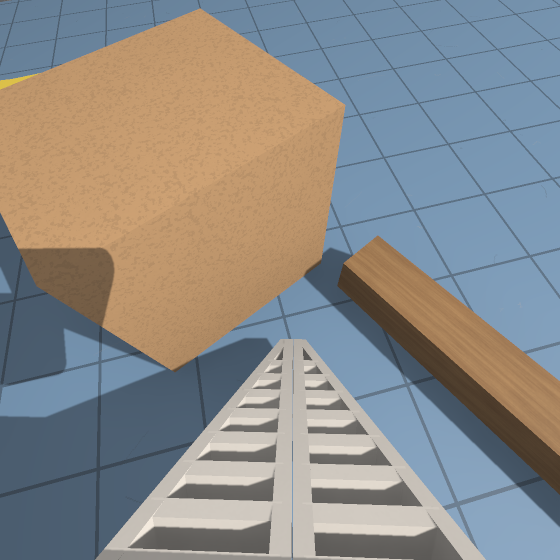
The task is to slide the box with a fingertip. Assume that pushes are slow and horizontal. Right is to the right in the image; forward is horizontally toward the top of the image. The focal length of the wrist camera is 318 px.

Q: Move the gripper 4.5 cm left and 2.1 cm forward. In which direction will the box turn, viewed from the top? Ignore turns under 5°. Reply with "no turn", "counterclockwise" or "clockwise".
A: clockwise

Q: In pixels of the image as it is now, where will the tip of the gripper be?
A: [187, 305]
